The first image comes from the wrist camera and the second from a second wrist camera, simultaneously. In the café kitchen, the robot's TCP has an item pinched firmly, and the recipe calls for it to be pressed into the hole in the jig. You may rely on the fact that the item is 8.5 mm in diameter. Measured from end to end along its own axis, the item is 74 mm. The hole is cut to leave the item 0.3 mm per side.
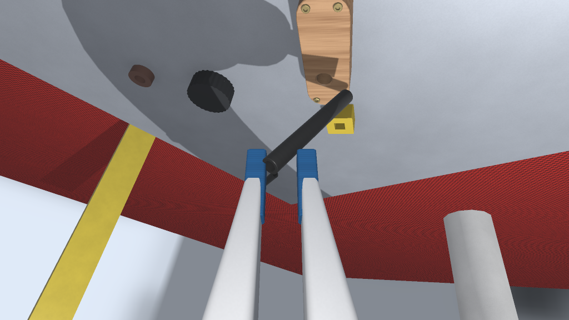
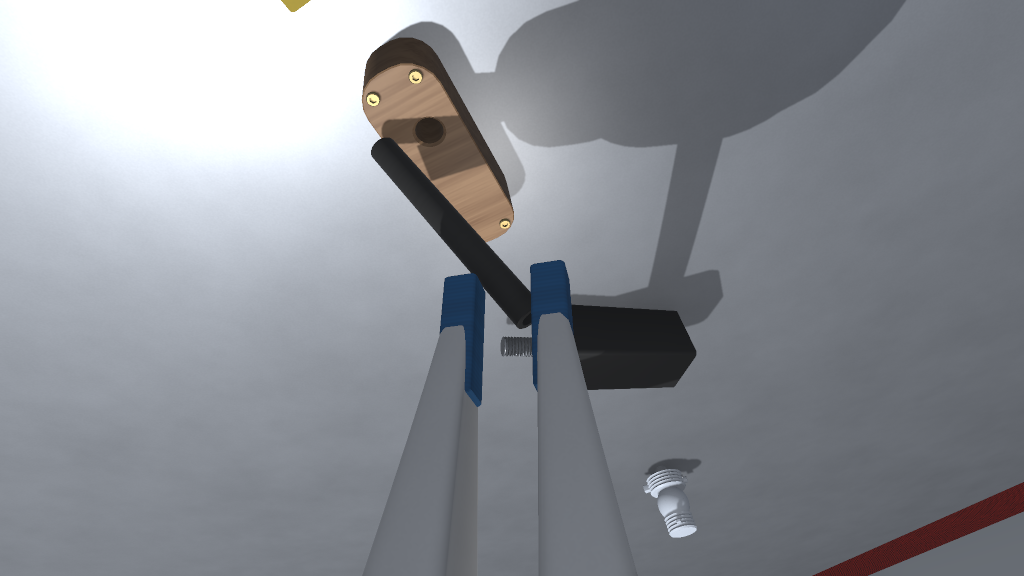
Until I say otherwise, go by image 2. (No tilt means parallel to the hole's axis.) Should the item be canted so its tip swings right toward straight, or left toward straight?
Right
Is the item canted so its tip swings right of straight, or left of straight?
Left
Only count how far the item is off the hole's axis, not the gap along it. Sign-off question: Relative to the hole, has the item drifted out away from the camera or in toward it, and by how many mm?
Out away from the camera, 2.3 mm
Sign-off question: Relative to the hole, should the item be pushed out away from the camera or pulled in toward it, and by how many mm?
In toward the camera, 2.3 mm
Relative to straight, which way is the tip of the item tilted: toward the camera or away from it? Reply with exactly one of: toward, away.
toward
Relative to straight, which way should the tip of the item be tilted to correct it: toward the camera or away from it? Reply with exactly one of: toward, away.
away
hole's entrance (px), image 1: (324, 79)
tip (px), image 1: (346, 96)
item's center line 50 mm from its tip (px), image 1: (299, 139)
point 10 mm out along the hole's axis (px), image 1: (321, 92)
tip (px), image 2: (383, 149)
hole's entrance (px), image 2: (429, 132)
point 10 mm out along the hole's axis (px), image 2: (430, 148)
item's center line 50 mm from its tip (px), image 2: (476, 255)
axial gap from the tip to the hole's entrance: 0.0074 m
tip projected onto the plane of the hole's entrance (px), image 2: (383, 136)
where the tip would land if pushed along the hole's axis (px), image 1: (347, 86)
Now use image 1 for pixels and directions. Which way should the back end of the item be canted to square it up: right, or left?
It should be canted right.
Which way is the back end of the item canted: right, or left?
It's canted left.
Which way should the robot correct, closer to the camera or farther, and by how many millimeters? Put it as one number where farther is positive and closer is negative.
-3.8 mm
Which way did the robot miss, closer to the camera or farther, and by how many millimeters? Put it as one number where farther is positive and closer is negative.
+3.8 mm
